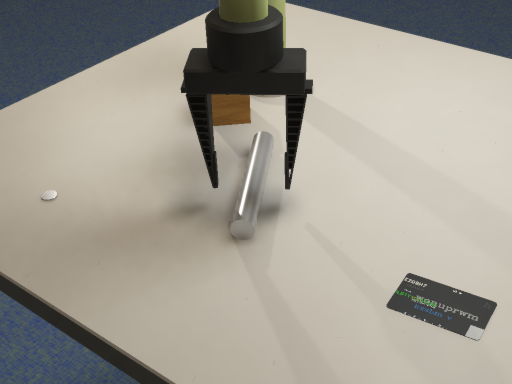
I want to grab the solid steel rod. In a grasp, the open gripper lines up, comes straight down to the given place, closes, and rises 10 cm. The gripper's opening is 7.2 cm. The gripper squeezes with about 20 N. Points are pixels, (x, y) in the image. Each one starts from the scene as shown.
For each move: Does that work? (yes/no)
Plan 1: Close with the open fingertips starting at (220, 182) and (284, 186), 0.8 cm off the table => yes
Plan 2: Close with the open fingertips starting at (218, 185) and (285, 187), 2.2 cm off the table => no
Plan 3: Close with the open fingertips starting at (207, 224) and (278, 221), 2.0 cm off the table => no
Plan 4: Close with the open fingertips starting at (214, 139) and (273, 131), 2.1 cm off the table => no
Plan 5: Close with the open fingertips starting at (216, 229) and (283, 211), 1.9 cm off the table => no
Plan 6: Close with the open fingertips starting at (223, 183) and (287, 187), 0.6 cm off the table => yes
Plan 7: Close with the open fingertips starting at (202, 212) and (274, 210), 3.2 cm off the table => no
